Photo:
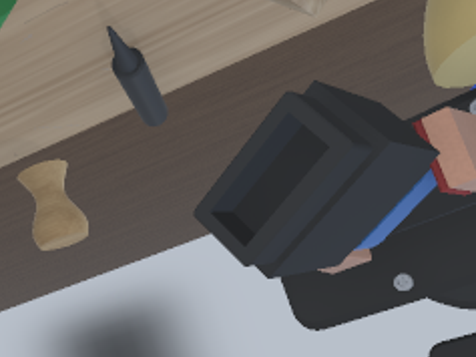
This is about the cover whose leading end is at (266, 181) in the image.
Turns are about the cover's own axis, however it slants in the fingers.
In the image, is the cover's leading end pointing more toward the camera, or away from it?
Toward
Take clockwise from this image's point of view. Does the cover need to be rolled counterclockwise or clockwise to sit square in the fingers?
Clockwise
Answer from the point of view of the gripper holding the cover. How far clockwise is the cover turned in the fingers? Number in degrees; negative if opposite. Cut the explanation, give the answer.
26
